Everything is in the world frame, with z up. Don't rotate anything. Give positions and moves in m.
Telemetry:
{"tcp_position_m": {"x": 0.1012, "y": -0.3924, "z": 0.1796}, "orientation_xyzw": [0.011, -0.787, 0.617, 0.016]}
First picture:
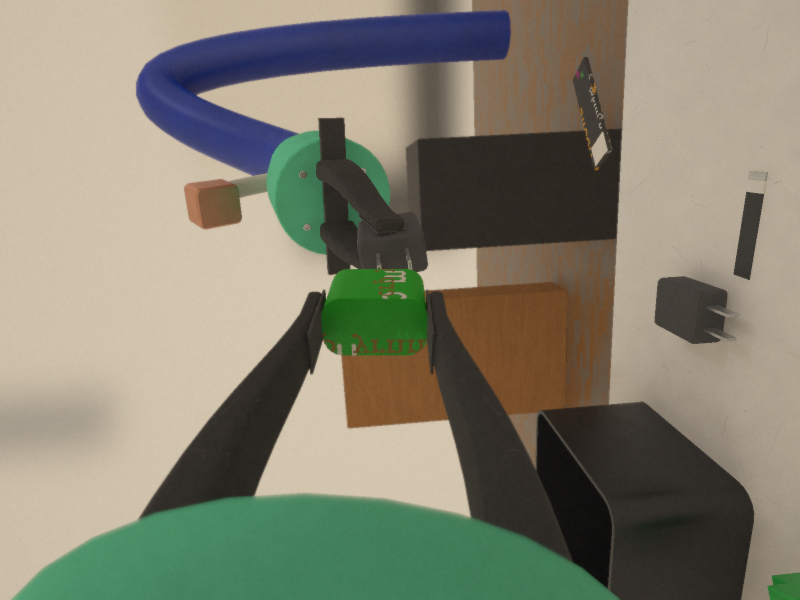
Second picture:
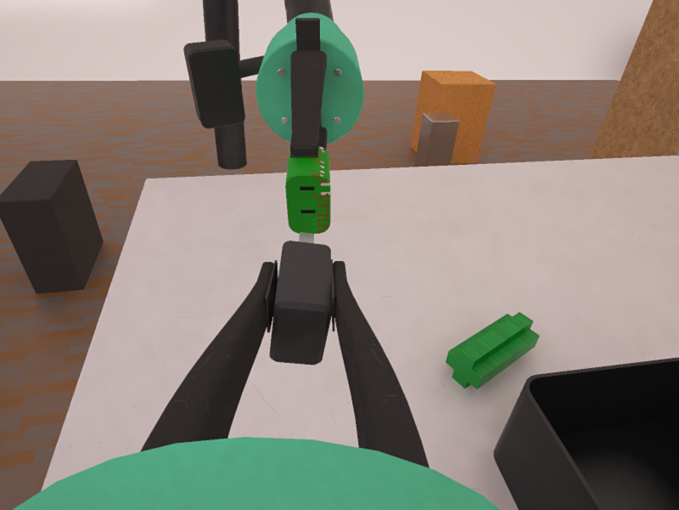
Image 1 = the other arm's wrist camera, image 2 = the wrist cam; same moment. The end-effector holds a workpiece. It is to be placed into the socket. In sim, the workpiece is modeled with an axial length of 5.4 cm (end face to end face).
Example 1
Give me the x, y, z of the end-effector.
{"x": 0.1012, "y": -0.3924, "z": 0.1796}
